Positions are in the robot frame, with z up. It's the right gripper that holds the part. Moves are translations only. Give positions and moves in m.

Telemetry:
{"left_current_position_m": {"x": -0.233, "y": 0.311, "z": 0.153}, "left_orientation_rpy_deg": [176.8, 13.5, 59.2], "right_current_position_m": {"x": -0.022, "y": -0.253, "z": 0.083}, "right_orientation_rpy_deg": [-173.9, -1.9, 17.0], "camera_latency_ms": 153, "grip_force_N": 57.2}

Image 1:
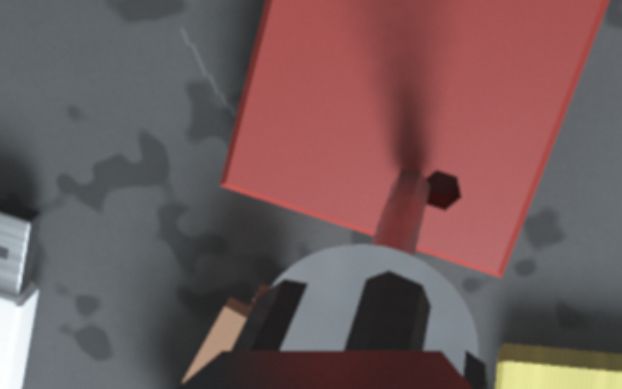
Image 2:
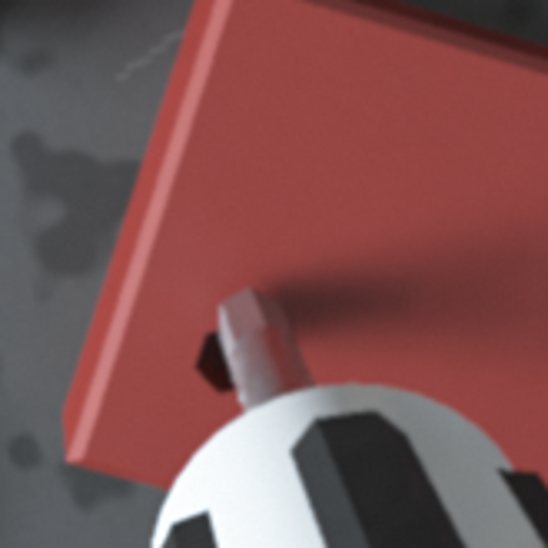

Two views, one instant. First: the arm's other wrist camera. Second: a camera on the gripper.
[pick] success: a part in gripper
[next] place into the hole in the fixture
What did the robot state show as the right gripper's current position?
{"x": -0.022, "y": -0.253, "z": 0.083}

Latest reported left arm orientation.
[176.8, 13.5, 59.2]
